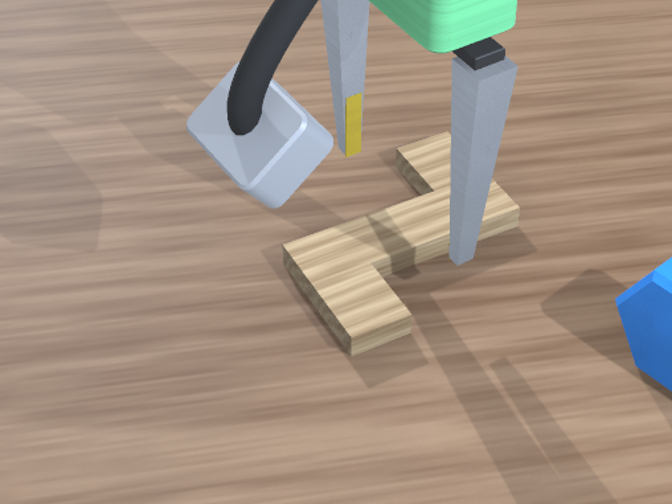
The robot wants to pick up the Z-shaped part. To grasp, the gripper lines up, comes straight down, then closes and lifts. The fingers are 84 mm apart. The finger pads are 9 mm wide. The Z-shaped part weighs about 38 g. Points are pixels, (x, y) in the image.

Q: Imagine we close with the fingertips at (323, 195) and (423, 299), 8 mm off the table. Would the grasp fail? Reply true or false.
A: false
